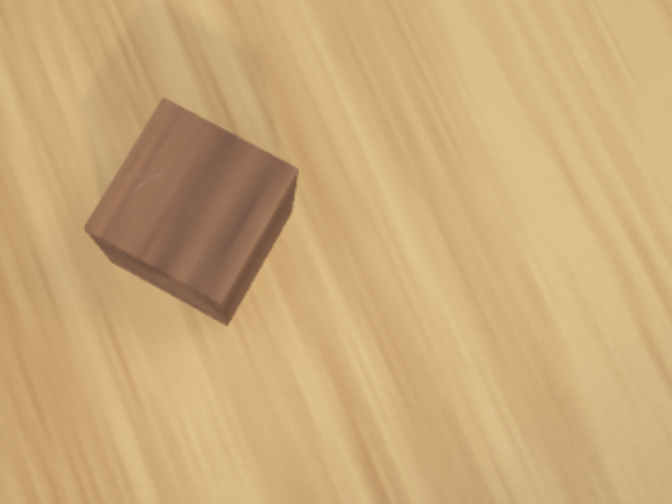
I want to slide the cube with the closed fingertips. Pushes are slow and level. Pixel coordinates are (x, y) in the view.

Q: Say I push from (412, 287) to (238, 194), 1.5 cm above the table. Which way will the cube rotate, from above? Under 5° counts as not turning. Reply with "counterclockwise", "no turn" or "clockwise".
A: counterclockwise
